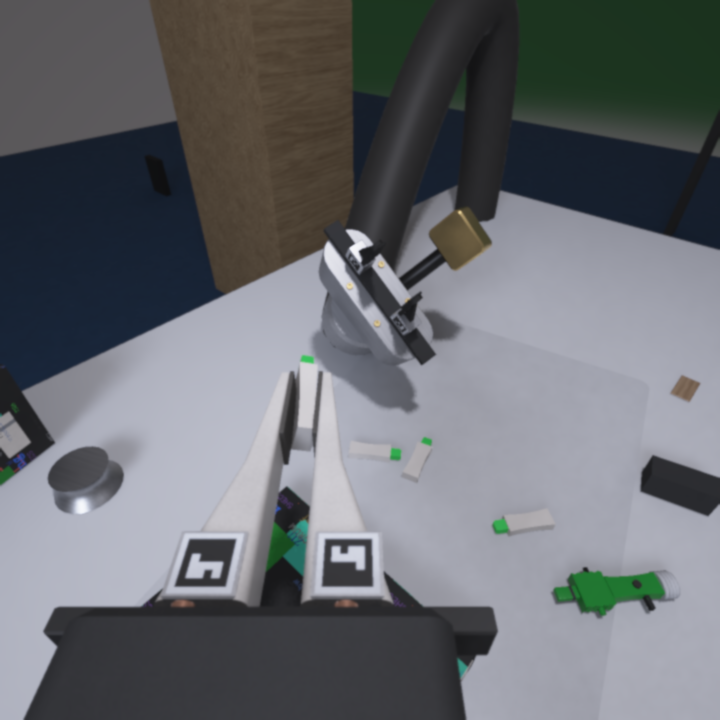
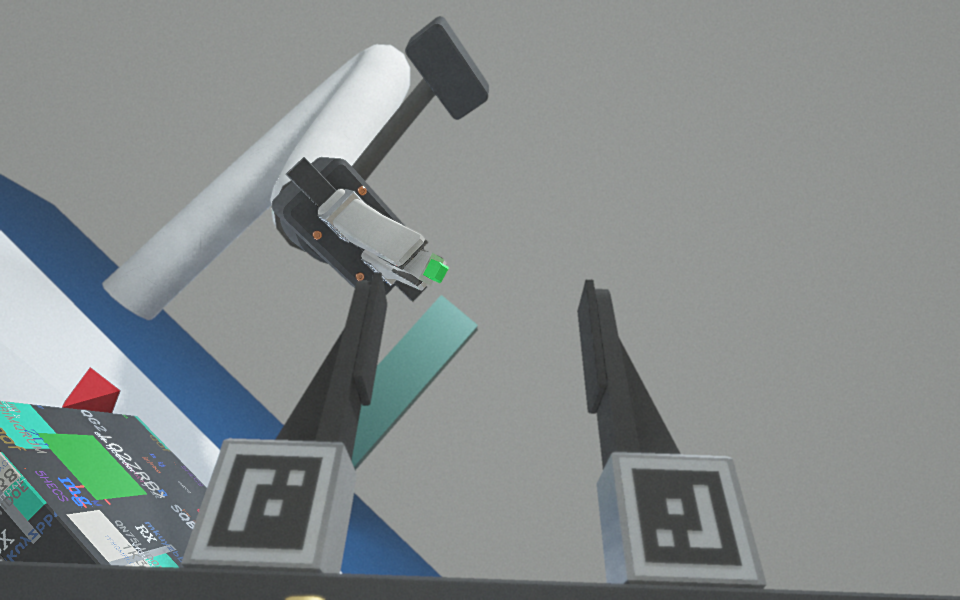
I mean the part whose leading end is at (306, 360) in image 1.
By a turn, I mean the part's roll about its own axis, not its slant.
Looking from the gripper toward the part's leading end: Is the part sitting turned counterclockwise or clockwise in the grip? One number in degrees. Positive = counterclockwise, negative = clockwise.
-16

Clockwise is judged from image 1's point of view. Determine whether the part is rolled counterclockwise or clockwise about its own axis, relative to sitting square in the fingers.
clockwise
